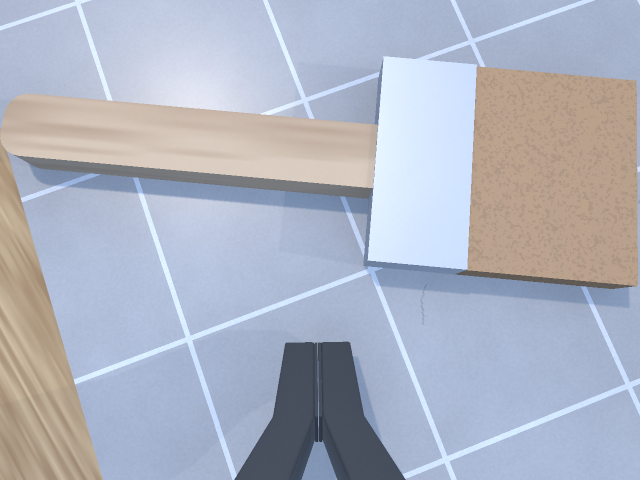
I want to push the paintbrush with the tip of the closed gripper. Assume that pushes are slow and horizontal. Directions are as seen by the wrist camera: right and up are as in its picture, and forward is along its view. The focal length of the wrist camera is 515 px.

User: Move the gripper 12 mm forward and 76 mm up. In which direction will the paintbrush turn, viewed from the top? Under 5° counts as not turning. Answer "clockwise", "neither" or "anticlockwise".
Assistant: clockwise

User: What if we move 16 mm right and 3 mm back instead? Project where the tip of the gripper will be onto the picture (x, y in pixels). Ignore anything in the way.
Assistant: (380, 358)

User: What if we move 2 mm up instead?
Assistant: (317, 347)
